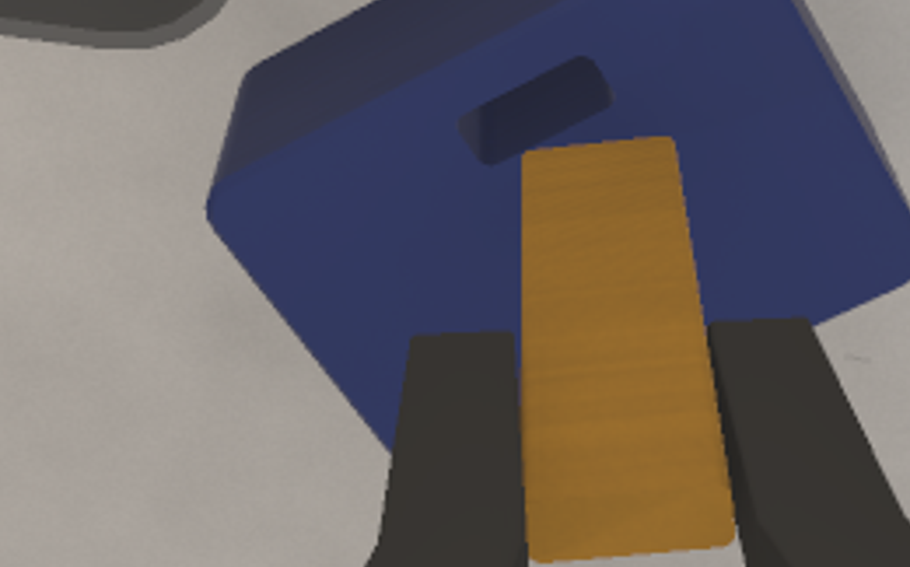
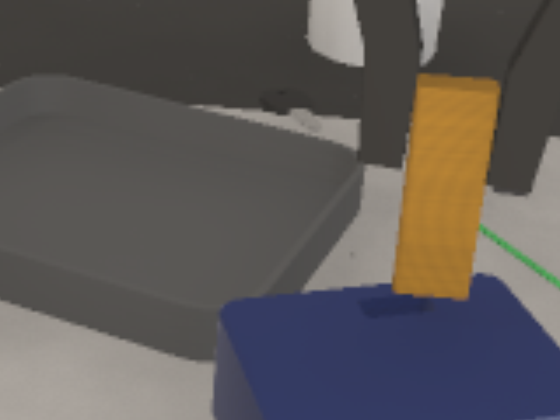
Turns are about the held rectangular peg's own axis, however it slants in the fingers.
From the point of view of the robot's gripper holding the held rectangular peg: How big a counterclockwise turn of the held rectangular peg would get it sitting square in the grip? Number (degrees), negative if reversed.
-6
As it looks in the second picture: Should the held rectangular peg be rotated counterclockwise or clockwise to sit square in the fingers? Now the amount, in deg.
Clockwise, 6 deg
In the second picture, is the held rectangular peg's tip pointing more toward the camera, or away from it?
Away
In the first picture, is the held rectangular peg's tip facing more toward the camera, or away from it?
Away
